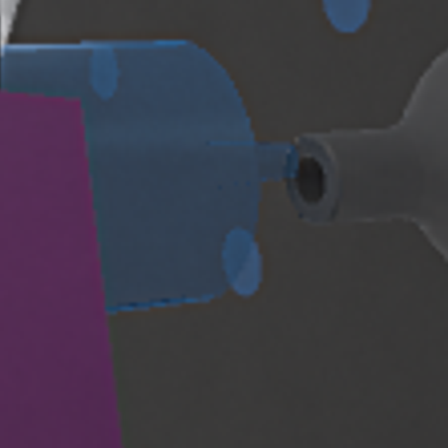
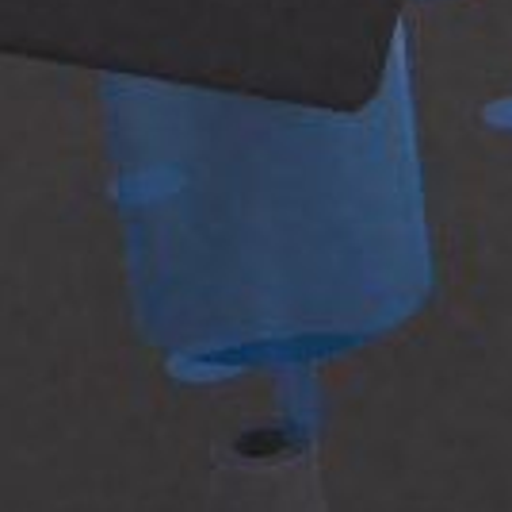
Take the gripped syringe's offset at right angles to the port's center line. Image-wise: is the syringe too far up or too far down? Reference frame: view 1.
Too far up

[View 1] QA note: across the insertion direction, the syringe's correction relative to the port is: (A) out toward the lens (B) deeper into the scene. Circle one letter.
A

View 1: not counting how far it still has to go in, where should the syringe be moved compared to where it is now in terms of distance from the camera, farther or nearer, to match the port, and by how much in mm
nearer, 2.7 mm
